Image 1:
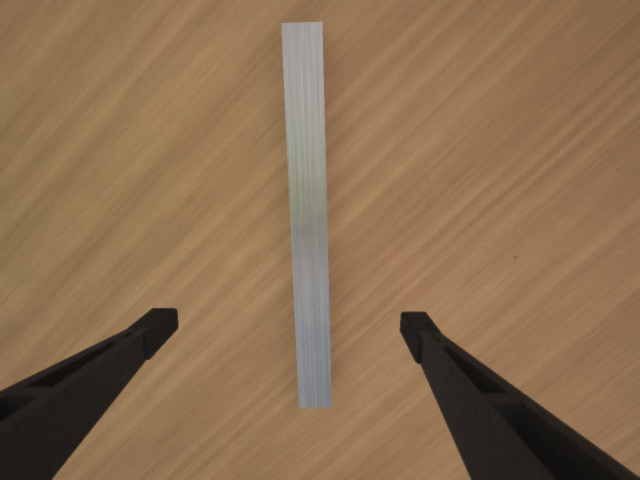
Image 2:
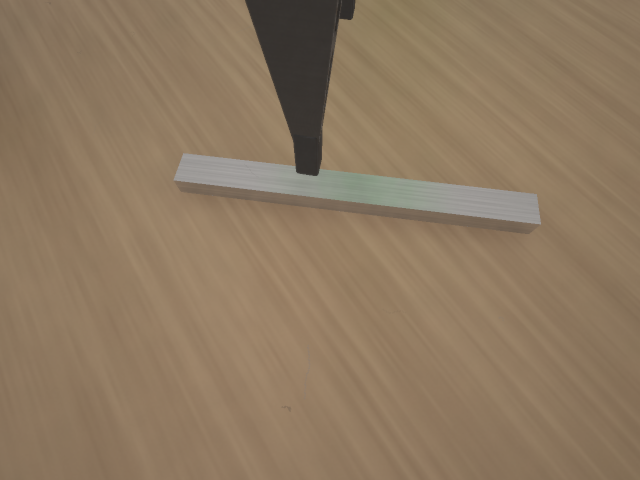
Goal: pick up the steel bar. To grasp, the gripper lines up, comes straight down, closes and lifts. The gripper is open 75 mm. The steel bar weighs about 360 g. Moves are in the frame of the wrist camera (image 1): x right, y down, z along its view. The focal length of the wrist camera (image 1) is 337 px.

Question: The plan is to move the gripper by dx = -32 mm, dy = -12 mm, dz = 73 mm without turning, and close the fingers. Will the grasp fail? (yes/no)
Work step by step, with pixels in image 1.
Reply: Open fingertips: (176, 266) and (310, 268)
Their height above the table: 3 mm
Way in: a finger hits the steel bar at (312, 278).
Answer: yes

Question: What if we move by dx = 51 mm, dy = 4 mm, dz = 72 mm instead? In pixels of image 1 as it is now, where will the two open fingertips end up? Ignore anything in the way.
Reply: (326, 295) and (461, 296)

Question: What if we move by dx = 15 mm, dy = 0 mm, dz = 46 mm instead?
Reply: (250, 296) and (408, 298)
